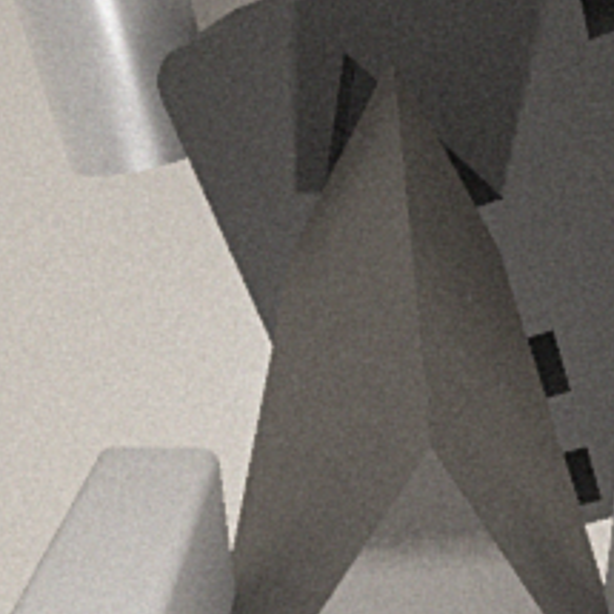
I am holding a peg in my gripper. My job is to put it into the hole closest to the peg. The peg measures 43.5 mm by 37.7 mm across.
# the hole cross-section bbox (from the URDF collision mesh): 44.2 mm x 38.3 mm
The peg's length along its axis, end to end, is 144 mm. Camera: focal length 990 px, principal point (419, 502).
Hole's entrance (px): (387, 174)
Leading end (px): (394, 191)
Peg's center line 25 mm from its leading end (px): (397, 232)
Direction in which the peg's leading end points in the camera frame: [-0.04, -0.56, 0.83]
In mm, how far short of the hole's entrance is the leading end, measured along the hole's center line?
Hard to tell from nearly end-on: probably 0 to 16 mm. A side view would settle it.
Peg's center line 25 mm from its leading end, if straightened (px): (389, 229)
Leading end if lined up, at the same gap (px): (384, 191)
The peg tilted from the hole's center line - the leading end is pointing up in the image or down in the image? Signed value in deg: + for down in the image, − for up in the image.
-1
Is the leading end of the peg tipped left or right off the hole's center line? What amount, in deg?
Left, 3°
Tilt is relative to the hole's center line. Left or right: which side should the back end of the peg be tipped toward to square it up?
Left
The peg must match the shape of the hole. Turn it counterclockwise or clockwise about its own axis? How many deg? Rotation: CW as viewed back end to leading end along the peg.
Counterclockwise, 19°
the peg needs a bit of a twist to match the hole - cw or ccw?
ccw
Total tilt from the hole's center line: 3°
